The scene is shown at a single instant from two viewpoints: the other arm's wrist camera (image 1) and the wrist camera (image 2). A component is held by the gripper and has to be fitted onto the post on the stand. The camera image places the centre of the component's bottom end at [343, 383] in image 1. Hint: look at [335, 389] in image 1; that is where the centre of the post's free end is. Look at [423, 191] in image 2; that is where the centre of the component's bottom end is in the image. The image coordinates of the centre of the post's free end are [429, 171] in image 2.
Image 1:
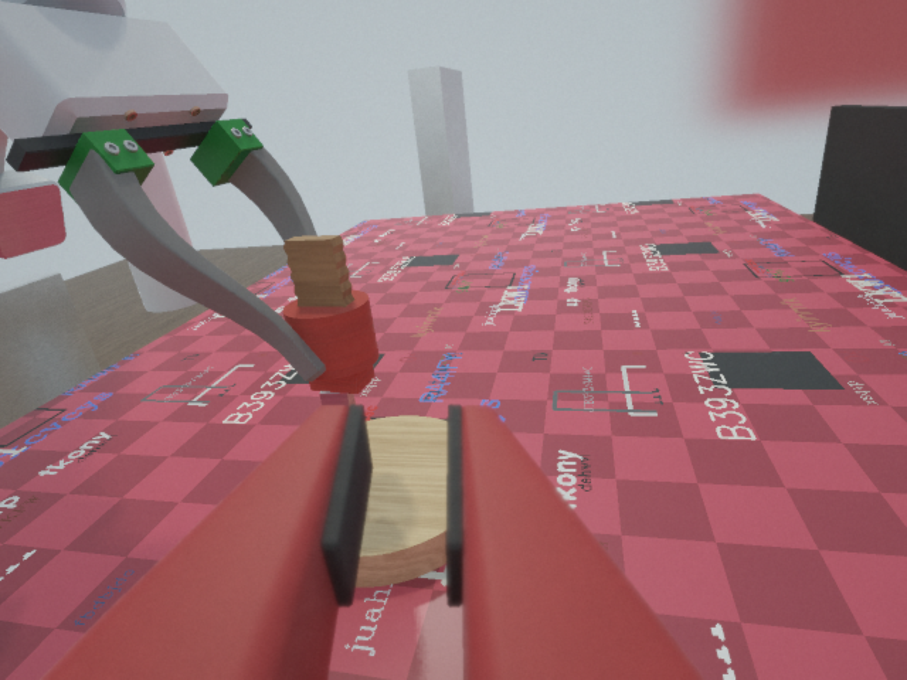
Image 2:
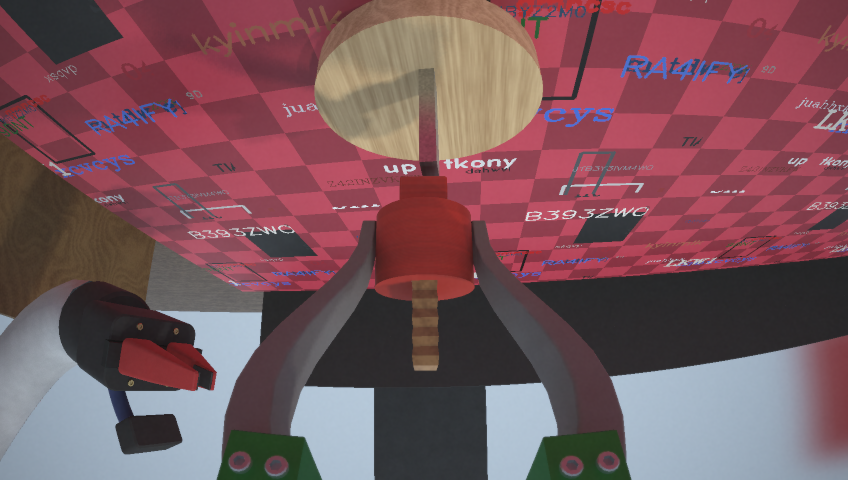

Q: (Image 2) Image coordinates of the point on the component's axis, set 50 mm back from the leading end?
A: [424, 314]
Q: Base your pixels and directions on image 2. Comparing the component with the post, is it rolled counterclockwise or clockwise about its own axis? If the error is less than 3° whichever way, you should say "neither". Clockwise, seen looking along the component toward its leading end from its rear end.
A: clockwise
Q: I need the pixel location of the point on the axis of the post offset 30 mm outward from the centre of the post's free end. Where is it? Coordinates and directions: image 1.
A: [323, 333]
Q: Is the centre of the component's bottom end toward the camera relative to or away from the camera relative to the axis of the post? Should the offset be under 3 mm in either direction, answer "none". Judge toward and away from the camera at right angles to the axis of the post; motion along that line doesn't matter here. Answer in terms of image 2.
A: away
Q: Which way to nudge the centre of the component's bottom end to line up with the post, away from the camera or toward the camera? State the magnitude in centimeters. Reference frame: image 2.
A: toward, 0.69 cm
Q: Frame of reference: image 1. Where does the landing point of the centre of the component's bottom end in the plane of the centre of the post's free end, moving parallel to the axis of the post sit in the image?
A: [345, 393]
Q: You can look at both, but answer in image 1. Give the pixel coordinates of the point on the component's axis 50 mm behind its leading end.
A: [321, 282]
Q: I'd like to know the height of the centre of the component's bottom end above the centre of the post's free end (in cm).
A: 0.55 cm
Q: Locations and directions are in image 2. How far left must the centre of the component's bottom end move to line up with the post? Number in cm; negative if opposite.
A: -0.27
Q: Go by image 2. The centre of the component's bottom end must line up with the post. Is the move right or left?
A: right
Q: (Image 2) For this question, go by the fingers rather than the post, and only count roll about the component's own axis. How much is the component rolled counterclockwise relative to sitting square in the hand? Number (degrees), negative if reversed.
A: 0
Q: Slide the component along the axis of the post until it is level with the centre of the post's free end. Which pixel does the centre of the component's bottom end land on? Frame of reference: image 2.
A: [423, 179]
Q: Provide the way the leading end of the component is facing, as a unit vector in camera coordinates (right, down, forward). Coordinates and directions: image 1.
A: [0.11, 0.91, 0.40]
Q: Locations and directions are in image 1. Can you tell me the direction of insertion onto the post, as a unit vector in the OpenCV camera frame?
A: [0.11, 0.91, 0.40]
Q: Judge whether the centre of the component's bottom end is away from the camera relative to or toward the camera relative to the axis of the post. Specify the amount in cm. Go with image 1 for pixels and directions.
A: toward, 0.61 cm
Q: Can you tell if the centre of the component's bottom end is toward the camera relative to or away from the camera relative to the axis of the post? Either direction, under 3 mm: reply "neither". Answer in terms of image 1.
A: toward
